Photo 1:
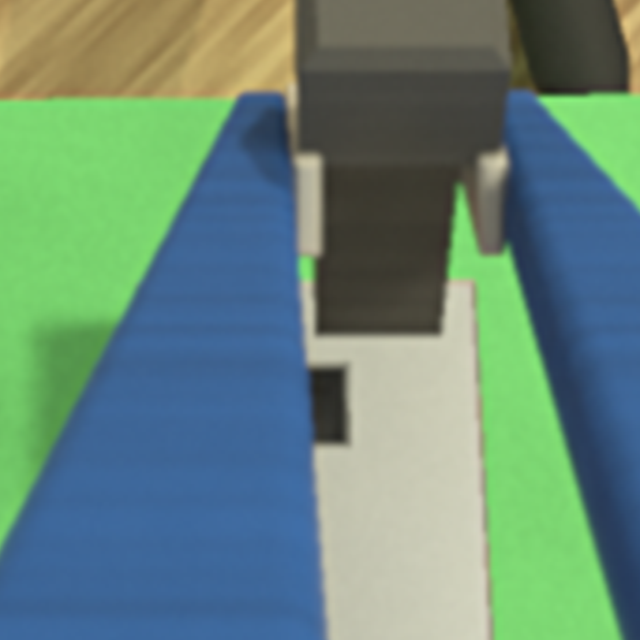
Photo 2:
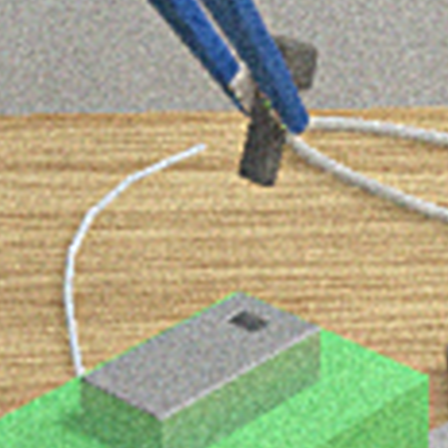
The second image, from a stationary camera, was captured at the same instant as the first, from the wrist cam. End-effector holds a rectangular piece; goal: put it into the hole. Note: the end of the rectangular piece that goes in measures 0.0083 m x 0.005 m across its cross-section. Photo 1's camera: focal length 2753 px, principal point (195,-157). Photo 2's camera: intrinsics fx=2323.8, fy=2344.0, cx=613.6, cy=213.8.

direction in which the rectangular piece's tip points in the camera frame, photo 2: [-0.23, 0.96, 0.16]
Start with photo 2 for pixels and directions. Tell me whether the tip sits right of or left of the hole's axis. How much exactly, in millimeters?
right, 2.7 mm
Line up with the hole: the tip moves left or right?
left
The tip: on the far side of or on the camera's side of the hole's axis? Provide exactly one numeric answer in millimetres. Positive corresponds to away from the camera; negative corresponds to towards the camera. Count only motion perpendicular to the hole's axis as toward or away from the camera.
-2.4
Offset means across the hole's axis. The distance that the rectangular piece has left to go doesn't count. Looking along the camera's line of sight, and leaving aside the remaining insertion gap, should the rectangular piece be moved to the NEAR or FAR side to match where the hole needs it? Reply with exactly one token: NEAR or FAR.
FAR
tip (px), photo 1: (376,305)
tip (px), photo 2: (256,181)
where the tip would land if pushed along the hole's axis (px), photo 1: (331,402)
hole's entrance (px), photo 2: (247,321)
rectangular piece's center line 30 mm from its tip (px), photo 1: (397,31)
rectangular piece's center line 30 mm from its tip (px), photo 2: (282,60)
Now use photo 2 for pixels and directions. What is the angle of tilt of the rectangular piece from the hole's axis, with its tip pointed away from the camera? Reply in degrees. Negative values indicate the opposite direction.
-16
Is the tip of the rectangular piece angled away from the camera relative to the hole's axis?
no
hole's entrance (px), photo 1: (286,405)
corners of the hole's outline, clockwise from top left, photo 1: (225,367), (344,366), (347,443), (227,445)
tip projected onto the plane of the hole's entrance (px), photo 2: (258,325)
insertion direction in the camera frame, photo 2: [-0.06, 0.88, 0.46]
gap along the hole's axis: 40.1 mm
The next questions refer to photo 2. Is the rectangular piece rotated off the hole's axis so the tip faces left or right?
left
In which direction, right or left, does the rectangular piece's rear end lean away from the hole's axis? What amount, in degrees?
right, 13 degrees
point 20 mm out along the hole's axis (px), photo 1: (302,361)
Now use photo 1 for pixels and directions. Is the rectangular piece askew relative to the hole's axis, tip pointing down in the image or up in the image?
down
